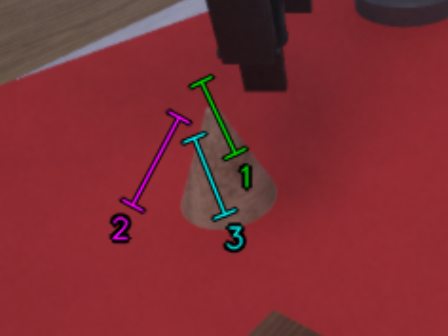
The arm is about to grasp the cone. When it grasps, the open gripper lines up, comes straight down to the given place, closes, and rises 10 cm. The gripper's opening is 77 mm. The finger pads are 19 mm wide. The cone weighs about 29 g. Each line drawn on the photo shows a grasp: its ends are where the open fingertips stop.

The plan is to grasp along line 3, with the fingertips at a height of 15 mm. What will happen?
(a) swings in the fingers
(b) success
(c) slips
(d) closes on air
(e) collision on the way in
b
